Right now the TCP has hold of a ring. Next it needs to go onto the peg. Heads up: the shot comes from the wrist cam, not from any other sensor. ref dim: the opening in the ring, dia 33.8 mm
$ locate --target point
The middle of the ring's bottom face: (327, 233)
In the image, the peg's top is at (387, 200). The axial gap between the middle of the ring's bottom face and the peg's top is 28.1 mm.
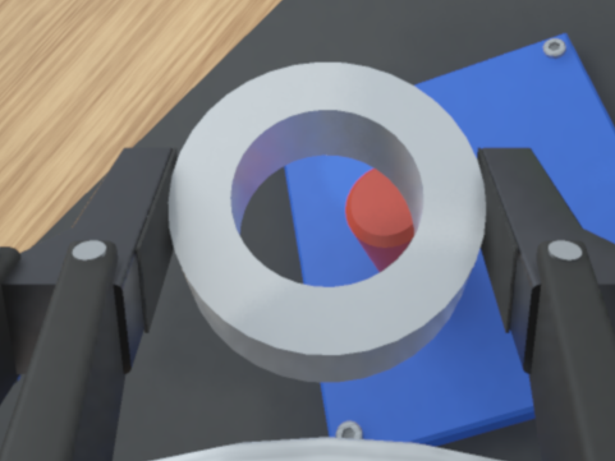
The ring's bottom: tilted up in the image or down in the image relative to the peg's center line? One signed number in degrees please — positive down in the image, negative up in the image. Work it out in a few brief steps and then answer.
Bottom at (327, 233)
10 mm back along its center line: (327, 211)
If it were straight, that would be at (310, 209)
The difference has a component of 3.2 px down in the image
At about 4.9 px/mm, that's 3.2 / 4.9 = 0.7 mm
Its upper end leans asin(0.7 / 10) = 4° that way, so its bottom points up in the image
=> -4
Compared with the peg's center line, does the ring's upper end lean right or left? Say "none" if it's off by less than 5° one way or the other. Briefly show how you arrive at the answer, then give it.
Bottom at (327, 233)
10 mm back along its center line: (327, 211)
If it were straight, that would be at (310, 209)
The difference has a component of 16.2 px right
At about 5.22 px/mm, that's 16.2 / 5.22 = 3.1 mm
Its upper end leans asin(3.1 / 10) = 18° that way, so its bottom points left
=> right
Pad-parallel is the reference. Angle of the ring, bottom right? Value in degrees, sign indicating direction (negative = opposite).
0
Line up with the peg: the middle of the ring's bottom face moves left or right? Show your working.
Bottom at (327, 233), peg at (387, 200)
Gap along the axis ≈ 28.1 mm
Pushed straight on, it lands at (367, 288)
Its miss has a component of 24.1 px left
Scale that way ≈ 4.31 px/mm
Offset = 24.1 / 4.31 = 5.6 mm
=> right
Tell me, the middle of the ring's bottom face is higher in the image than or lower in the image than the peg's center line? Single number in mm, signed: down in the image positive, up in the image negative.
20.7
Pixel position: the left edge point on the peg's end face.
(350, 205)
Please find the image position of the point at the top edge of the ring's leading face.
(327, 110)
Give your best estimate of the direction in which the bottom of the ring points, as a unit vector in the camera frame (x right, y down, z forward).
[0.00, 0.57, 0.82]
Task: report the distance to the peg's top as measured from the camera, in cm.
19.3 cm
